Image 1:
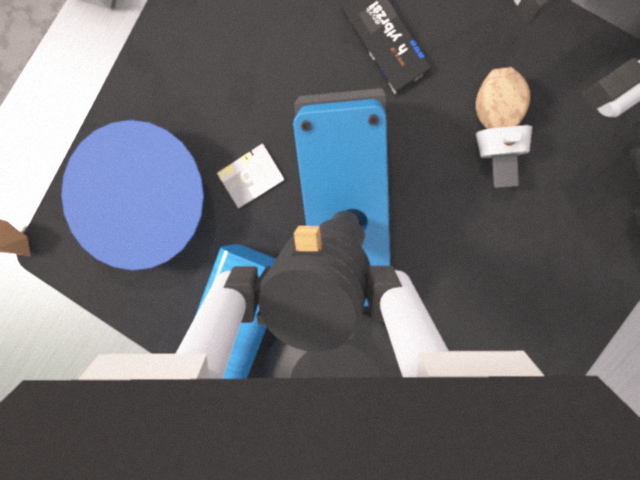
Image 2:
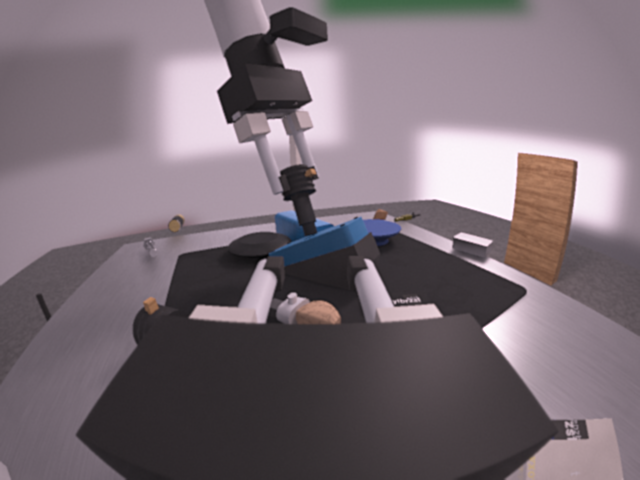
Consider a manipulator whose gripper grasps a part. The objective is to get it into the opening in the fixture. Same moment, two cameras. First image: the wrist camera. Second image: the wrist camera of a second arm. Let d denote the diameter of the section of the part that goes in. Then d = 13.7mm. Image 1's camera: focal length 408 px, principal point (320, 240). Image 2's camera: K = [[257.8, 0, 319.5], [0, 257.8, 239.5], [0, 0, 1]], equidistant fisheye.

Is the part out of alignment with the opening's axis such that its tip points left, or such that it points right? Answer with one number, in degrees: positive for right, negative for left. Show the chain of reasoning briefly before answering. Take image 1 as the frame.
Tip at (345, 223)
50 mm back along its center line: (321, 278)
If it were straight, that would be at (343, 280)
The difference has a component of 22.9 px left
At about 2.66 px/mm, that's 22.9 / 2.66 = 8.6 mm
Its tail end leans asin(8.6 / 50) = 10° that way, so its tip points right
Answer: +10
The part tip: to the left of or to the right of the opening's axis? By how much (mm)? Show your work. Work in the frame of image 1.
Tip at (345, 223), opening at (353, 222)
Gap along the axis ≈ 1.3 mm
Pushed straight in, it lands at (345, 221)
Its miss has a component of 7.8 px left
Scale that way ≈ 2.07 px/mm
Offset = 7.8 / 2.07 = 3.8 mm
Answer: 3.8 mm left
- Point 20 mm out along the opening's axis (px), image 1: (353, 242)
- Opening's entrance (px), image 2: (309, 237)
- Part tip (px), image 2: (311, 234)
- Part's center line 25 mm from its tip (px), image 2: (304, 211)
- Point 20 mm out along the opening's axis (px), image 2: (301, 219)
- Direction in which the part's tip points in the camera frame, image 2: [0.28, 0.96, -0.05]
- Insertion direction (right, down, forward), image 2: [0.39, 0.92, 0.08]
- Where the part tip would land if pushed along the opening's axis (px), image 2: (311, 236)
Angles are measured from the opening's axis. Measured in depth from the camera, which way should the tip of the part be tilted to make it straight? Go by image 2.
Away from the camera
